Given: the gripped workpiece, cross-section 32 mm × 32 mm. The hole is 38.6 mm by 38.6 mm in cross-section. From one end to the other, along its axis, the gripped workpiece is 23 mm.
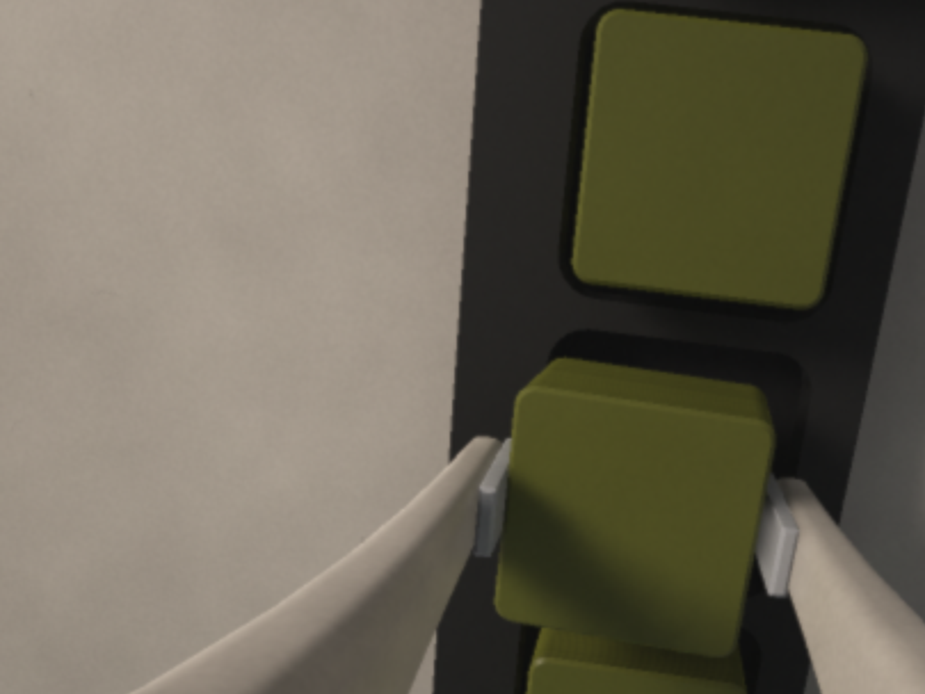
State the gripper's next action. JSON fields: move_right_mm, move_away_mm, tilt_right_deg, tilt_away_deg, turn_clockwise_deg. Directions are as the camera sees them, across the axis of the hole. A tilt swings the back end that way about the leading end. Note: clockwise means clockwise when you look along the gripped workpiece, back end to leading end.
{"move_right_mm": 3.4, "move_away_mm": -0.9, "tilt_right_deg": 3, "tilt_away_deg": 0, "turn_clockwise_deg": -1}
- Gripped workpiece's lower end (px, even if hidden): (642, 475)
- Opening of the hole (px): (665, 468)
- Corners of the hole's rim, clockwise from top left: (550, 324), (818, 358), (772, 603), (526, 569)
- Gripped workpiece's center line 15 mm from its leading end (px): (633, 507)
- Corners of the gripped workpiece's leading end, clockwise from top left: (552, 359), (764, 390), (728, 587), (530, 553)
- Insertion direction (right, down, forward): [0.08, -0.28, 0.96]
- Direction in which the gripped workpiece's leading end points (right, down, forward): [0.13, -0.28, 0.95]
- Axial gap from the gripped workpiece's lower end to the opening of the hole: 1 mm
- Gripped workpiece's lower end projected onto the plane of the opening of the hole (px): (642, 473)
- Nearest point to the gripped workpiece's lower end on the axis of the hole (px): (665, 470)
